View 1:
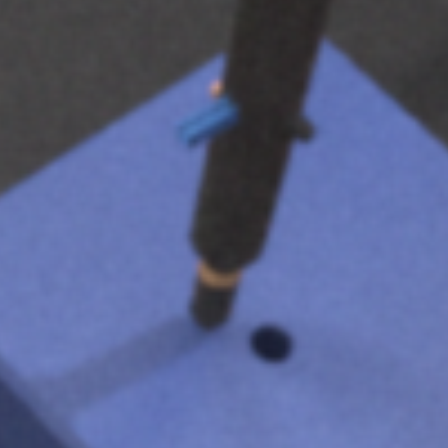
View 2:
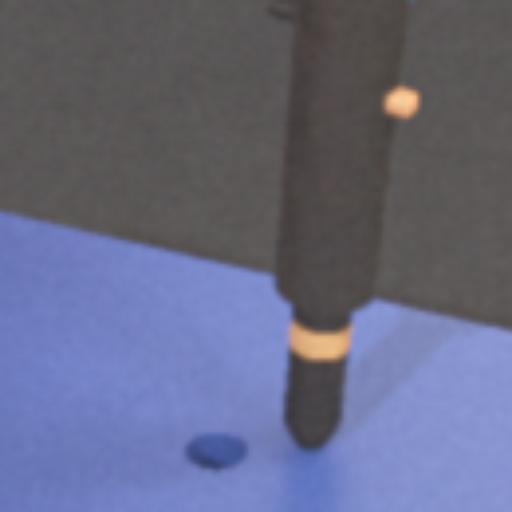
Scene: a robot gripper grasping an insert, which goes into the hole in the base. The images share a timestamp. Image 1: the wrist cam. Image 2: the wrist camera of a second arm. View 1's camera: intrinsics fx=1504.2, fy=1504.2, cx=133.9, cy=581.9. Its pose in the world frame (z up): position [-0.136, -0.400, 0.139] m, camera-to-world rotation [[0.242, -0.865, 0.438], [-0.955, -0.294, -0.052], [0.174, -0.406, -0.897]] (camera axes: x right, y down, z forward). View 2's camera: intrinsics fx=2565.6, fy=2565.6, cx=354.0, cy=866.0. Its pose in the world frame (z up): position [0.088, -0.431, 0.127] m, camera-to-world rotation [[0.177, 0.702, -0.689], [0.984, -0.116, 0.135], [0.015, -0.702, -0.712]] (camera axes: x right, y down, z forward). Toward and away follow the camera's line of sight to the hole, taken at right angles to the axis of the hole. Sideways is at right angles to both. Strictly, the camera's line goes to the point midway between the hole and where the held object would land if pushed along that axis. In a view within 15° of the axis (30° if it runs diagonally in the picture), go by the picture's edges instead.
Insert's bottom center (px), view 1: [207, 320]
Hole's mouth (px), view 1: [271, 343]
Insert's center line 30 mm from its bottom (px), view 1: [264, 87]
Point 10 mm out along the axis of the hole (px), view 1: [300, 281]
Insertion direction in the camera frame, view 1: [-0.17, 0.41, 0.90]
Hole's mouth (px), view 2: [216, 450]
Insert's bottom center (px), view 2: [309, 440]
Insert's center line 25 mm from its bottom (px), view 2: [343, 99]
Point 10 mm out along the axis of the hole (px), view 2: [212, 323]
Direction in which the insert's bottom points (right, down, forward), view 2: [-0.09, 0.71, 0.70]
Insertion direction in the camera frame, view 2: [-0.02, 0.70, 0.71]
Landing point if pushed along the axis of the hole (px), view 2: [309, 443]
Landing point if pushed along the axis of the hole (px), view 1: [207, 321]
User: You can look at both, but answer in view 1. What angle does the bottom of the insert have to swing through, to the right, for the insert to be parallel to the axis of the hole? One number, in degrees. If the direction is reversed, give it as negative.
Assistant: -5
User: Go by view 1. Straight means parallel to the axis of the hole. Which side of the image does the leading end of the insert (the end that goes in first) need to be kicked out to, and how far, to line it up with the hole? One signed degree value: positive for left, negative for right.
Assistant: 5°
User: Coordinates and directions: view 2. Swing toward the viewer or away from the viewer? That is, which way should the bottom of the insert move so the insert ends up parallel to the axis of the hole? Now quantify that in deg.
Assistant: Away, 1°
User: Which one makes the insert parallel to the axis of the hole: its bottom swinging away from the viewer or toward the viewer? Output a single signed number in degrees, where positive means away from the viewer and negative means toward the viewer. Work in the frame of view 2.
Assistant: 1
